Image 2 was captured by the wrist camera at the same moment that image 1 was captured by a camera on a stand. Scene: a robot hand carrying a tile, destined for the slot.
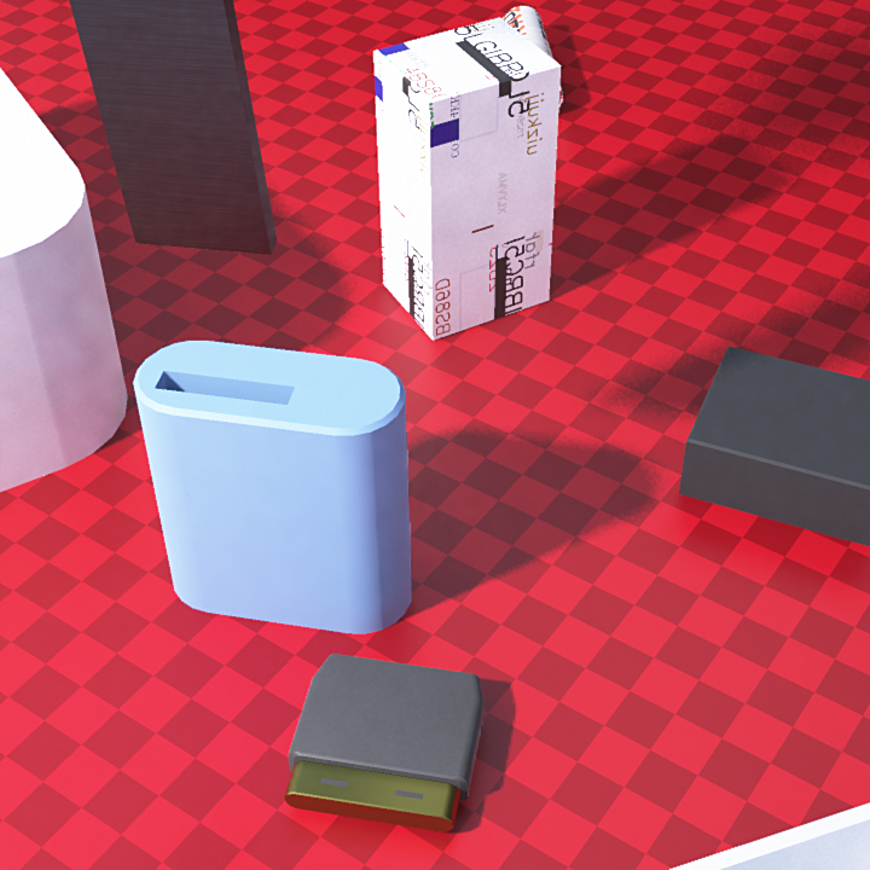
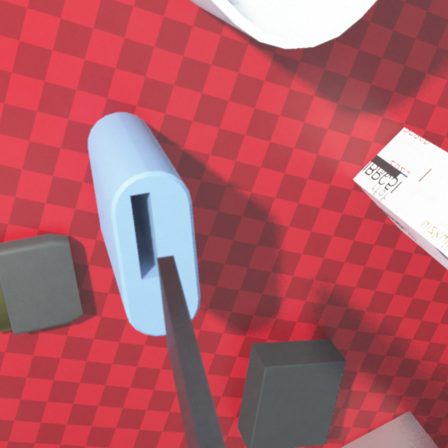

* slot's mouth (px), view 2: (145, 237)
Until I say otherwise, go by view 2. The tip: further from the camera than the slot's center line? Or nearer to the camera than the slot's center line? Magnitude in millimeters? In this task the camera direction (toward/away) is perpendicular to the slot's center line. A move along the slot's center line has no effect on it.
further, 0.5 mm
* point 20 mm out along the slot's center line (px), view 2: (160, 271)
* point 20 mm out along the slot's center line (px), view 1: (212, 304)
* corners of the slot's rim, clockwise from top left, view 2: (130, 195), (149, 192), (160, 276), (141, 280)
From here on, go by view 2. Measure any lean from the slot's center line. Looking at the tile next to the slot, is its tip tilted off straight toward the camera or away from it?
Its tip is tilted off away from the camera.
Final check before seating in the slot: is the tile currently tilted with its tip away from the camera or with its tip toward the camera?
It is tilted with its tip 3.1° away from the camera.
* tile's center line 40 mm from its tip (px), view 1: (160, 43)
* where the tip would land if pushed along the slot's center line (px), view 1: (227, 389)
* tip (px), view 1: (206, 242)
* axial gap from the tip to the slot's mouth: 33.9 mm
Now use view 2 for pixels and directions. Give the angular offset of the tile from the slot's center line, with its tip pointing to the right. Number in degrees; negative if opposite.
4.9
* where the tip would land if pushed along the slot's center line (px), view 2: (144, 239)
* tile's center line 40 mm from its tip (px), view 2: (196, 414)
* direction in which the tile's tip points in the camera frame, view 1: [0.06, 0.68, 0.73]
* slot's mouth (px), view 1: (224, 387)
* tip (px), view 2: (170, 302)
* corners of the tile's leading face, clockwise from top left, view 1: (143, 229), (277, 241), (271, 255), (136, 243)
